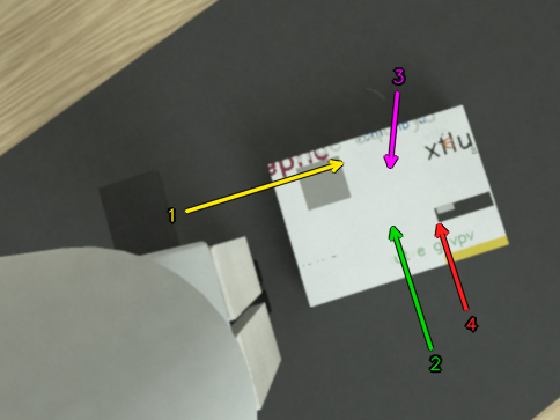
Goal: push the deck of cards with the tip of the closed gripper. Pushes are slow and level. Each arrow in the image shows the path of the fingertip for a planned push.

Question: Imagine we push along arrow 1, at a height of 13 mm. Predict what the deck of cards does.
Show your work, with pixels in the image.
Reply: The push goes from (186, 211) to (340, 163).
In the image, it goes mostly right.
The center of mass is at (386, 204).
The push's line passes above the center of mass.
Pushing right, above the center of mass, turns it clockwise.
Answer: It slides, and turns clockwise by about 15° (seen from above).
